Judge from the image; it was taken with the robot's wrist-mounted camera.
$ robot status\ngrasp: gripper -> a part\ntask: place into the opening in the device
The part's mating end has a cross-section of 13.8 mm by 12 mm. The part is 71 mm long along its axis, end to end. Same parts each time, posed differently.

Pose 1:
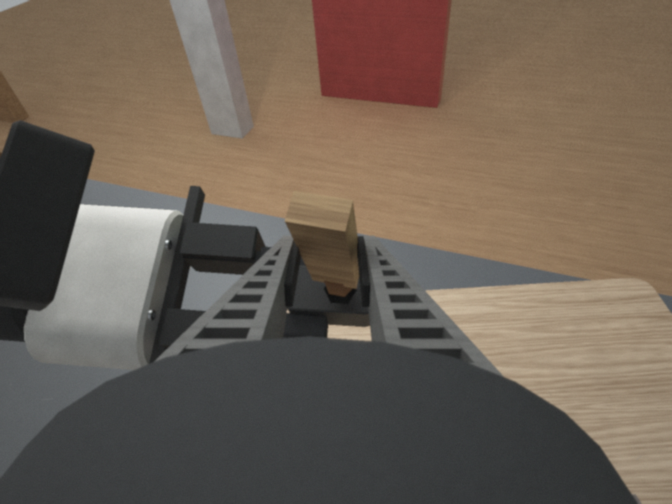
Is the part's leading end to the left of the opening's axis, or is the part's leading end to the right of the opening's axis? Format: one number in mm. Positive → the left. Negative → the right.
-0.5
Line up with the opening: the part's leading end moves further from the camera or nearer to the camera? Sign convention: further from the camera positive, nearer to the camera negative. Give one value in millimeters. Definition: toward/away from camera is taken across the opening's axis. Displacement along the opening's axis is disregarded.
-1.5
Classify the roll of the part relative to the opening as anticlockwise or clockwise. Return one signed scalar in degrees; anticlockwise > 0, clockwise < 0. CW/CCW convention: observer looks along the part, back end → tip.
-9
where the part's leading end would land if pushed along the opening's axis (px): (341, 286)
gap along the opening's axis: 2.2 mm

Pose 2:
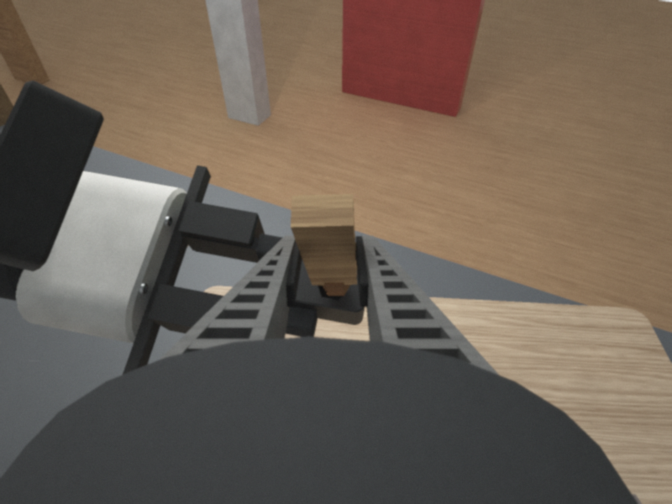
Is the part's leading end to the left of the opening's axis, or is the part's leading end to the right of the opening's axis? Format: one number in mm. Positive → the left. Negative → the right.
-1.7
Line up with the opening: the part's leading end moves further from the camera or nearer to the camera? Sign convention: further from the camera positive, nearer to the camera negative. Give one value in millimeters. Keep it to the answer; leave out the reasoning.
0.7
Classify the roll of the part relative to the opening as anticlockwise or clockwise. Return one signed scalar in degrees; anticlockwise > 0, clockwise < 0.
11
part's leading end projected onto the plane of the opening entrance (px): (336, 286)
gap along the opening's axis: 1.9 mm

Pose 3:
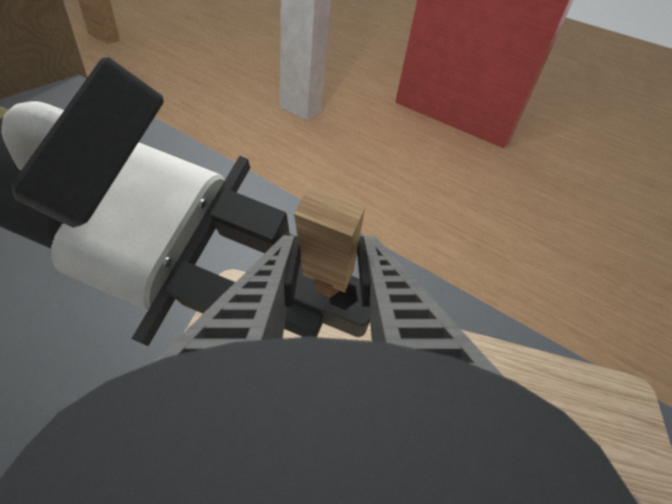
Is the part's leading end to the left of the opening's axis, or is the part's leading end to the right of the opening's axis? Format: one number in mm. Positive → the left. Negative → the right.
6.7
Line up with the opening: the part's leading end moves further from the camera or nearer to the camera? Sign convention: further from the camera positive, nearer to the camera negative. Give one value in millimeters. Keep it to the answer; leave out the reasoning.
-1.6
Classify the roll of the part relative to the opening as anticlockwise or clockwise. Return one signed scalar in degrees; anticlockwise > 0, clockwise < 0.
0
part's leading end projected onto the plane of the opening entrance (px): (328, 291)
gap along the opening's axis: 10.1 mm

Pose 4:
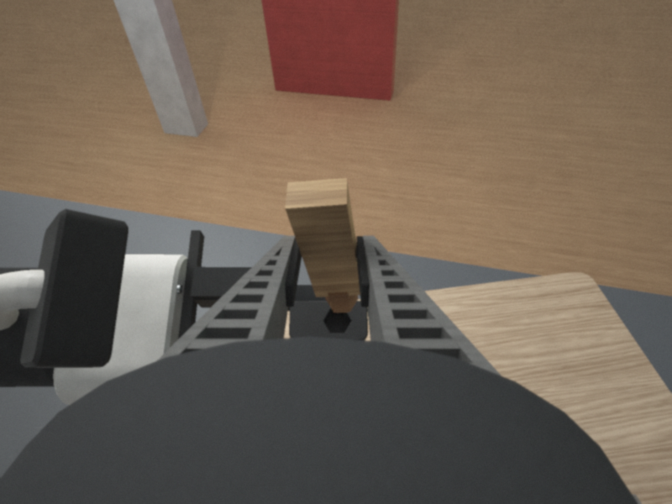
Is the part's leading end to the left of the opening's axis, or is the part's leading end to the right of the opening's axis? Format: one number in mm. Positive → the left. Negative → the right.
-2.0
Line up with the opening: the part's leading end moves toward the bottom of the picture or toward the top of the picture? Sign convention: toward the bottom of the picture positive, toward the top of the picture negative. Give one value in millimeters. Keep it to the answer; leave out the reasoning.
-0.2
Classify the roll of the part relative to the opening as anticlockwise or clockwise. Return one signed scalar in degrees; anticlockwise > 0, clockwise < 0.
0
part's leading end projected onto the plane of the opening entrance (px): (341, 321)
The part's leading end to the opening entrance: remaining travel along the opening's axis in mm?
Hard to tell from nearly end-on: probably 23 to 47 mm. A side view would settle it.

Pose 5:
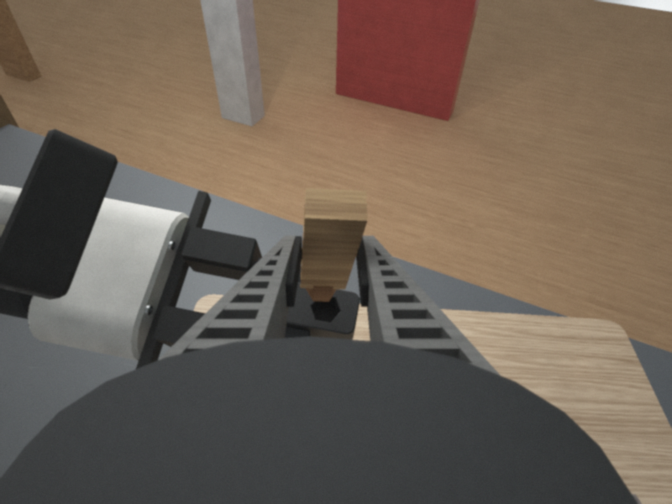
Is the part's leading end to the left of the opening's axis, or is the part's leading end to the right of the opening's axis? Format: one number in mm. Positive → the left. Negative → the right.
1.8
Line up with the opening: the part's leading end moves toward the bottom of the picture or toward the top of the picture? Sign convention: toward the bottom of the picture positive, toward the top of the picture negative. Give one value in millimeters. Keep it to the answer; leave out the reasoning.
2.5
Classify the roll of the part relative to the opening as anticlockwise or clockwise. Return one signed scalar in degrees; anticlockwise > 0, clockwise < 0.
11
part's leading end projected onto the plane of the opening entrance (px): (321, 303)
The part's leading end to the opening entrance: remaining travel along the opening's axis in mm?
Hard to tell from nearly end-on: probably 6 to 28 mm. A side view would settle it.

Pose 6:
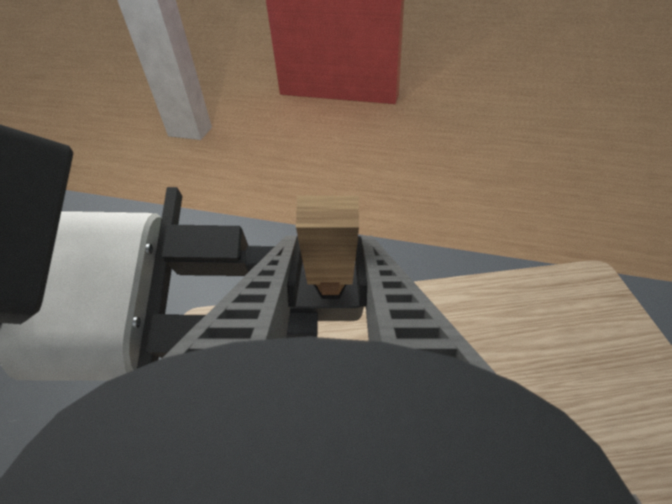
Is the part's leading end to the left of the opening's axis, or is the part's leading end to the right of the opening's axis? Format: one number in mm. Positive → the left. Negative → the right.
0.0
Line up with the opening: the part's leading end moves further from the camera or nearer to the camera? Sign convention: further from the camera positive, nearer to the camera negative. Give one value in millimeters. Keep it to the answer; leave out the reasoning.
0.0
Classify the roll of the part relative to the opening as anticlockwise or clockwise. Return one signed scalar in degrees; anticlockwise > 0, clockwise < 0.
0
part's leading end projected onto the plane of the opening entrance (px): (330, 284)
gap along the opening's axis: 1.0 mm

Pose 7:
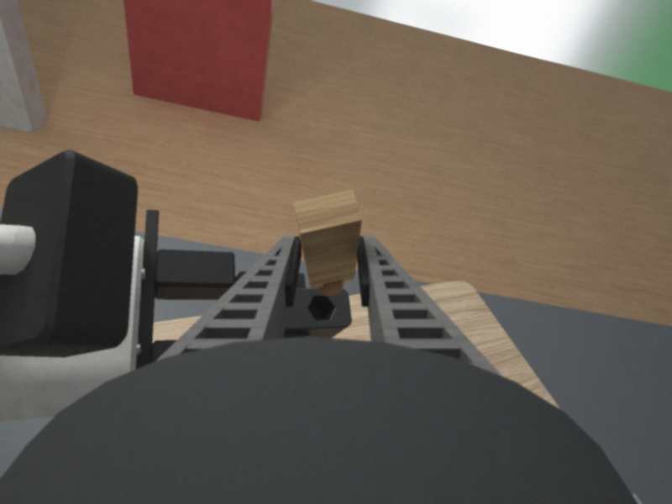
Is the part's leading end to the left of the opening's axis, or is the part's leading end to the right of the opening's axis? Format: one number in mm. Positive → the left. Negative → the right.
5.4
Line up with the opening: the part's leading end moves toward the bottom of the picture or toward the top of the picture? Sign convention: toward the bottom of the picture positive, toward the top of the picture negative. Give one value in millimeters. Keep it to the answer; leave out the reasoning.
1.8
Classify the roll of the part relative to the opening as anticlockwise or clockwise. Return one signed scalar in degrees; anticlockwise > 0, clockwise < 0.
7
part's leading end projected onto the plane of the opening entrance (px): (311, 303)
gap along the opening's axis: 29.2 mm

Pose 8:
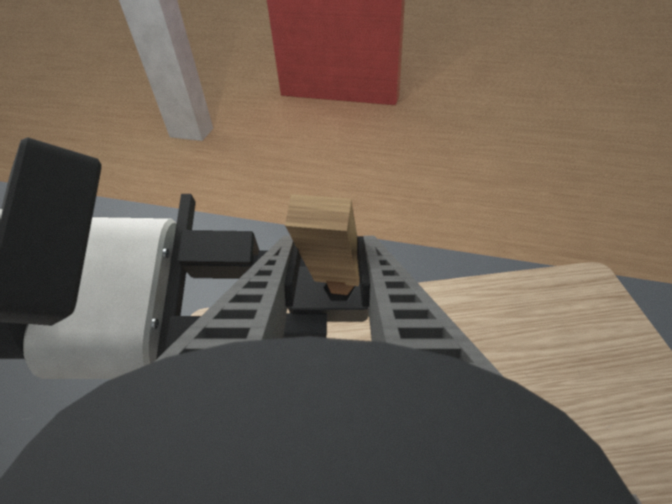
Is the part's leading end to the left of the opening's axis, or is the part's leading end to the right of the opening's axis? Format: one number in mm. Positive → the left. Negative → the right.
-1.2
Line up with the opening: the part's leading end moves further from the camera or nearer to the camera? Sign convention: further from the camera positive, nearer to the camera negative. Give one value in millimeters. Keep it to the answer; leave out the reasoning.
1.1
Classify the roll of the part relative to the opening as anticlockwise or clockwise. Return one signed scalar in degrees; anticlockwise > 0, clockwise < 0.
-8
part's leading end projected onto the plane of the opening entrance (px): (341, 290)
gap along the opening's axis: 10.8 mm
